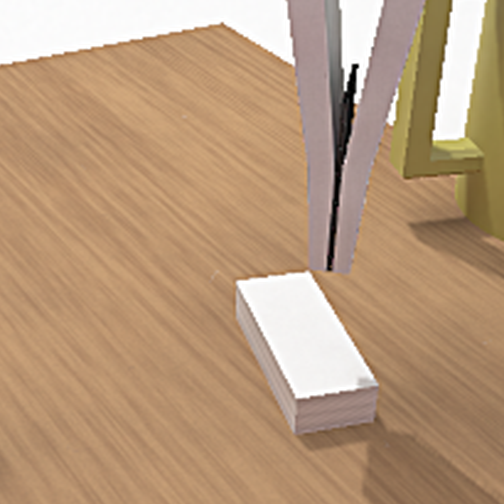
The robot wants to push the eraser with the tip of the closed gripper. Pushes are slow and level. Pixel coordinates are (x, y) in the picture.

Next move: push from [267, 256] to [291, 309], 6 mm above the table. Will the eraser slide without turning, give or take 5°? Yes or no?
Yes
